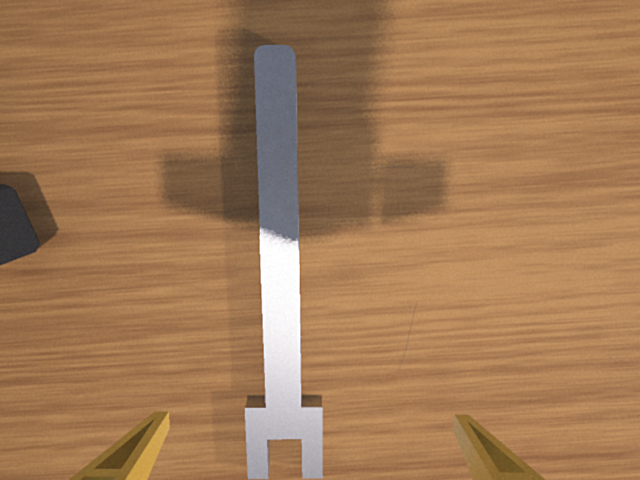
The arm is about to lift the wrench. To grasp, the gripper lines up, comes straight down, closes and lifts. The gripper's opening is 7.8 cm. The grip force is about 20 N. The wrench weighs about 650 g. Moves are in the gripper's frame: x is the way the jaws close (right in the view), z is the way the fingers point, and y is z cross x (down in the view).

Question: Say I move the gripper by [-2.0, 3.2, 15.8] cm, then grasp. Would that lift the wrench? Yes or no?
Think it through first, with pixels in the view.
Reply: Open fingertips: [215, 317] and [344, 319]
Their height above the table: 0.8 cm
Way in: clear.
The fingers overlap it by 0.5 cm from their tips.
Width at the pads: 2.1 cm
Once gripped, the pads press on it head-on.
Weight: about 650 g
Center of mass: [281, 299], 1.2 cm horizontally from the middle of where it's gripped
The pads can hold that.
Answer: Yes
